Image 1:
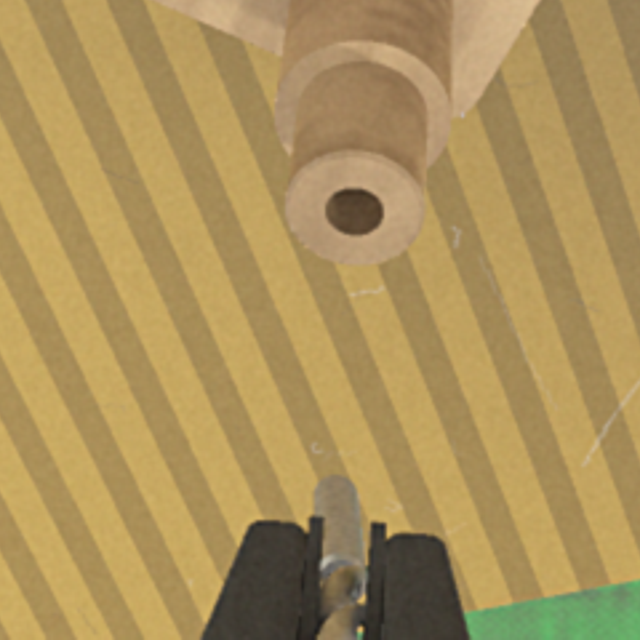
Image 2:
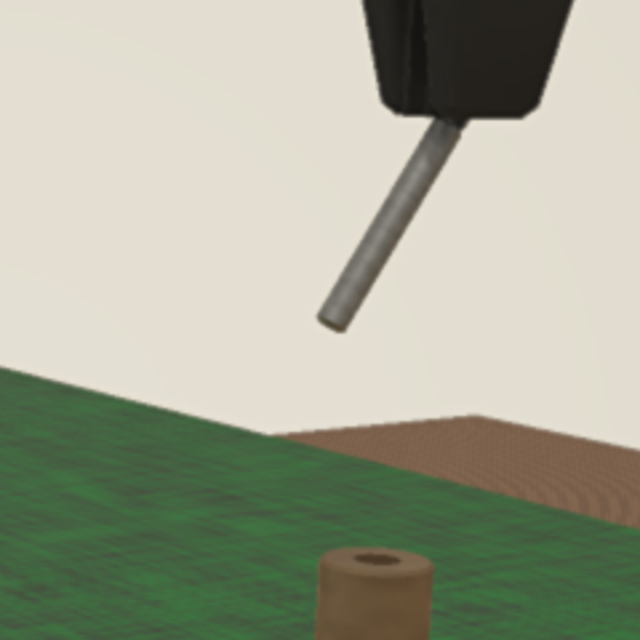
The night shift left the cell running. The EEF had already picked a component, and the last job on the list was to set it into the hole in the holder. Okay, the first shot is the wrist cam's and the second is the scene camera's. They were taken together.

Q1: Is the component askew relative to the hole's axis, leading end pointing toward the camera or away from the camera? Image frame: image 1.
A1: Away
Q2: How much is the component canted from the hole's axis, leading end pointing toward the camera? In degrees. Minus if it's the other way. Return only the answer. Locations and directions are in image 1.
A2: -32
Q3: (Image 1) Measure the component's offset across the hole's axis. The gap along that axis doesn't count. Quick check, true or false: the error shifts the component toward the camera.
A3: False
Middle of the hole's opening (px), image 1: [354, 211]
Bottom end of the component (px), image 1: [335, 497]
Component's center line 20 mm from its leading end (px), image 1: [340, 570]
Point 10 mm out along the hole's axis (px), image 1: [348, 291]
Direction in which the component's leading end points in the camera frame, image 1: [0.02, 0.10, 0.99]
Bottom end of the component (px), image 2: [329, 326]
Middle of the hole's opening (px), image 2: [376, 559]
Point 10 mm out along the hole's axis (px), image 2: [382, 461]
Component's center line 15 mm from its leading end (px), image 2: [408, 193]
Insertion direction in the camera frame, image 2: [-0.02, 0.98, 0.21]
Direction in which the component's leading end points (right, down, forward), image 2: [-0.51, 0.86, 0.00]
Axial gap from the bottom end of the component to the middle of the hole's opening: 23.7 mm
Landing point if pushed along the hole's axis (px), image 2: [315, 565]
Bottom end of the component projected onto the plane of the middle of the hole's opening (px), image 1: [352, 285]
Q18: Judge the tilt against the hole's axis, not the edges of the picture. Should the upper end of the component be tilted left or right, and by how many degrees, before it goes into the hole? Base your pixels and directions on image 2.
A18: Left, 27 degrees
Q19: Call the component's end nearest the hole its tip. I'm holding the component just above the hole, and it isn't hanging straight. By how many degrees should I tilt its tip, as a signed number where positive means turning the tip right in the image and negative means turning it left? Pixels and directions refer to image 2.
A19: 27°
